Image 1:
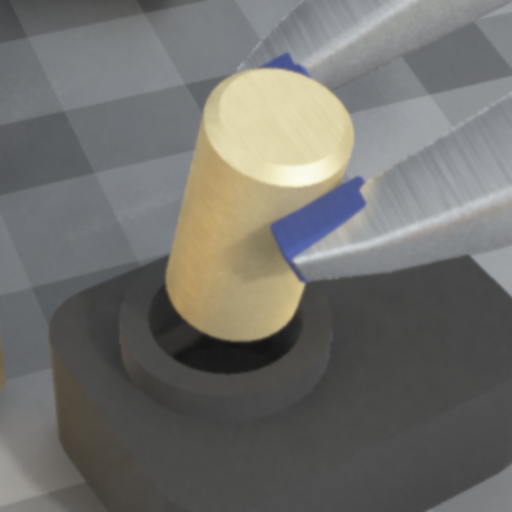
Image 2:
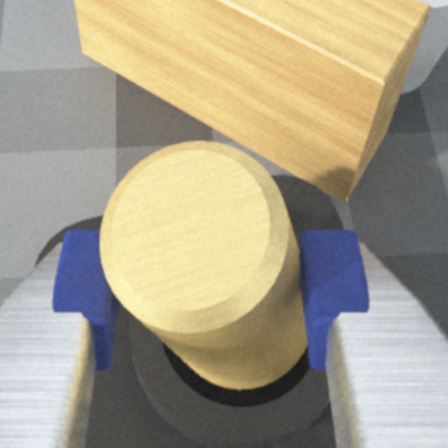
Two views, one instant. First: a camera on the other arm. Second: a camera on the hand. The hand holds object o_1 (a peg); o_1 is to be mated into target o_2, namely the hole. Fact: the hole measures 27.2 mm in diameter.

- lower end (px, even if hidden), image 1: [231, 291]
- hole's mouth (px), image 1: [226, 316]
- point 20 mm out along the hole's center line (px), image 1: [227, 232]
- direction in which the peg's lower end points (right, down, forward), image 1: [-0.19, 0.54, 0.82]
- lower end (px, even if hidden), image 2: [243, 312]
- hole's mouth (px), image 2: [240, 318]
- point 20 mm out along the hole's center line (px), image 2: [247, 274]
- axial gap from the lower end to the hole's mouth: 5.7 mm
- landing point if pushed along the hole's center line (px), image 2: [241, 324]
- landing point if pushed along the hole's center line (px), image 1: [230, 314]
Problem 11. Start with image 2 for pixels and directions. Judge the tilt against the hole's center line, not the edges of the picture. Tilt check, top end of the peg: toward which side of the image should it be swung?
Right
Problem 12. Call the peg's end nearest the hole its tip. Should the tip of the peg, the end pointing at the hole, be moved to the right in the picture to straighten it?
No
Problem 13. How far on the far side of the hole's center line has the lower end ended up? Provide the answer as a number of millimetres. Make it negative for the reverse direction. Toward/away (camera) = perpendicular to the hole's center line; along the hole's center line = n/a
-0.8
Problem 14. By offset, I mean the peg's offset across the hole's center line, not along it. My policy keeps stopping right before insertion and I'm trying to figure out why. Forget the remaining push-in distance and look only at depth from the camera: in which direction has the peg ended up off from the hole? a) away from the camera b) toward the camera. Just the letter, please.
b
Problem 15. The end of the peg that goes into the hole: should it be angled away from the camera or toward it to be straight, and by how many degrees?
Toward the camera, 8.0°
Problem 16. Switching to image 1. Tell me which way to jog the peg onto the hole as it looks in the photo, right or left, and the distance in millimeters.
Left, 0.8 millimeters
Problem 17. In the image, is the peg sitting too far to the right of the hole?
Yes
